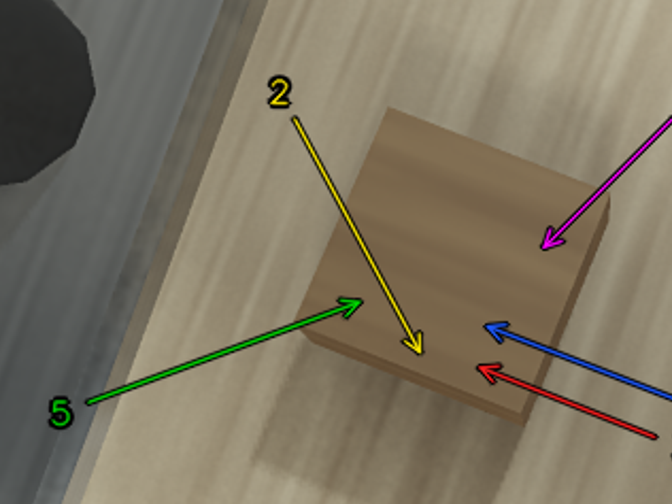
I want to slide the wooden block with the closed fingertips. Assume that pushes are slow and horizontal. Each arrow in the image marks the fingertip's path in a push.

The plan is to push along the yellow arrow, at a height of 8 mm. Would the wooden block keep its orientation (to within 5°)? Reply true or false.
false
